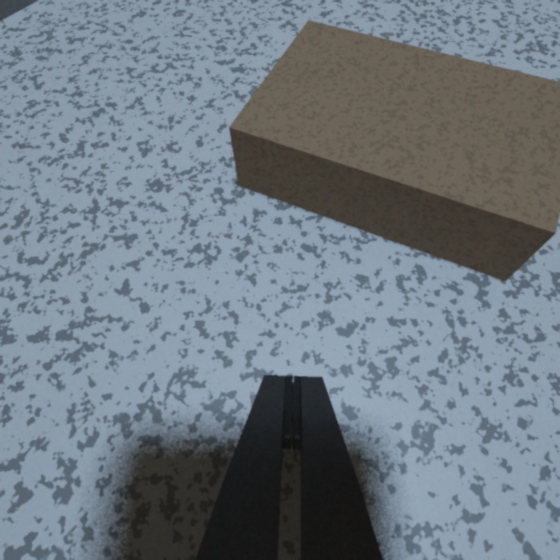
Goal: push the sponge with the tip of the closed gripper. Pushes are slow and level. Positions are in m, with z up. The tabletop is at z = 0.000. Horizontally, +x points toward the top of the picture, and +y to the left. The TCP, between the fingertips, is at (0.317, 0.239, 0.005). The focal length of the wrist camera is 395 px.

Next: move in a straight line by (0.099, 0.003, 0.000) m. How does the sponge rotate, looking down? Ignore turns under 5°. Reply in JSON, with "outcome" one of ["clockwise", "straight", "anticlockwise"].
{"outcome": "clockwise"}
